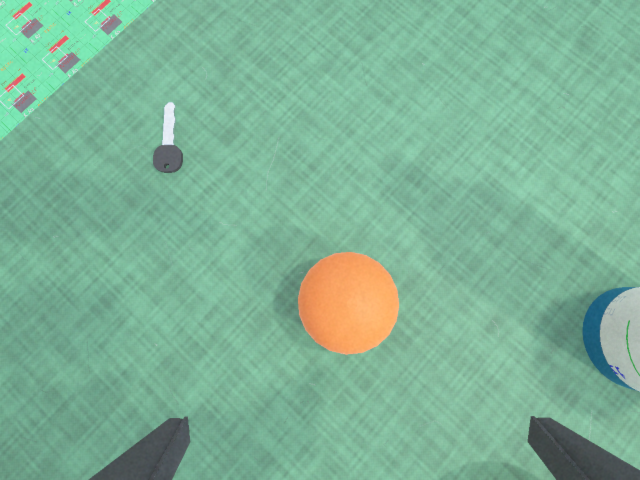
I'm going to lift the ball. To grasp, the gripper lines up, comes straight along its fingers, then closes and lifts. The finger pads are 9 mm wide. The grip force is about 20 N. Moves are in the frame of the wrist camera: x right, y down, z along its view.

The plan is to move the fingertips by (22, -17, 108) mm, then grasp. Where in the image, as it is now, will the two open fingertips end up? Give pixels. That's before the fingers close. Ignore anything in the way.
(294, 302) and (456, 301)

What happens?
It's held firmly, and lifts cleanly.

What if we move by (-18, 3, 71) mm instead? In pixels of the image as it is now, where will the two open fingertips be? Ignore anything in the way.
(208, 356) and (405, 355)

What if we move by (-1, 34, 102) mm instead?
(254, 391) and (420, 390)
